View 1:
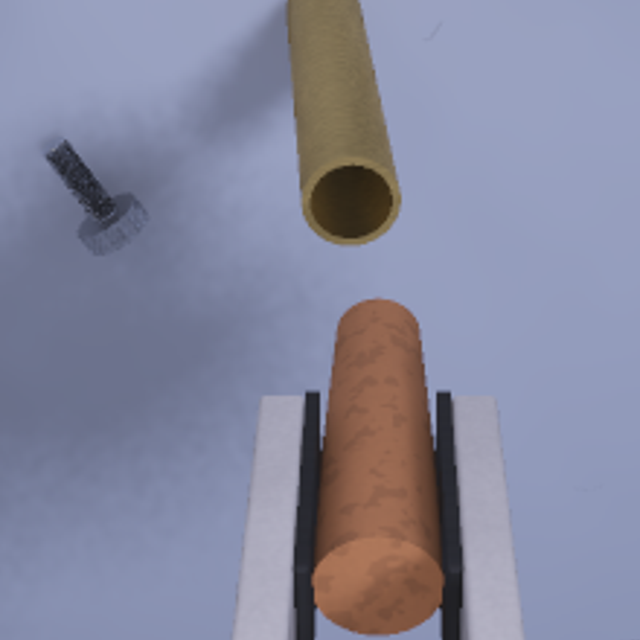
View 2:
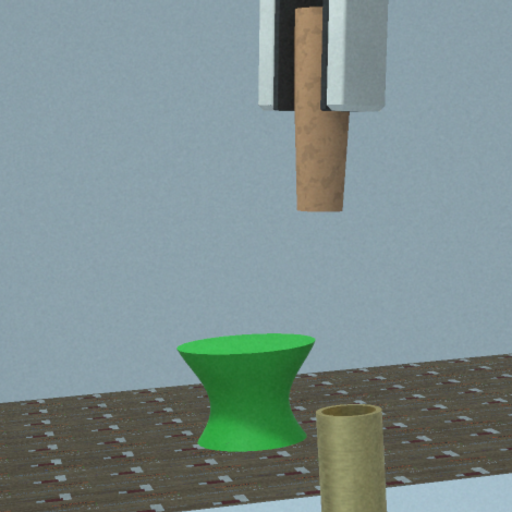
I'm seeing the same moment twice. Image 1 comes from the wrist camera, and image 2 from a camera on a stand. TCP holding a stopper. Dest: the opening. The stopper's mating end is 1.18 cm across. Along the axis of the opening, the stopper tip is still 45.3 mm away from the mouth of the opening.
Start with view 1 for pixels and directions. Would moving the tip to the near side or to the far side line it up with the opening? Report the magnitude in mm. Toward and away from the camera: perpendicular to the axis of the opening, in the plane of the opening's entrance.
6 mm to the far side
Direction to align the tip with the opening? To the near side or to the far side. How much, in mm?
6 mm to the far side
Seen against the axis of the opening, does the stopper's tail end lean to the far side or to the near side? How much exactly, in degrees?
0.9 deg to the far side
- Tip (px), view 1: [378, 333]
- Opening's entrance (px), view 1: [351, 202]
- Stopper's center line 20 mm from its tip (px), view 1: [378, 438]
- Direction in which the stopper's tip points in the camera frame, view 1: [0.00, -0.52, 0.86]
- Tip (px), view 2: [319, 210]
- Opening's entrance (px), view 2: [348, 410]
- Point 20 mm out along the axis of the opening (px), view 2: [344, 322]
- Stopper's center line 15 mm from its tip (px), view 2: [321, 140]
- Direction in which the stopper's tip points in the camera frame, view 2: [-0.01, 0.99, 0.16]
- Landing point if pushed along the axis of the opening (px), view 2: [331, 415]
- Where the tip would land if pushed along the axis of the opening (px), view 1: [352, 167]
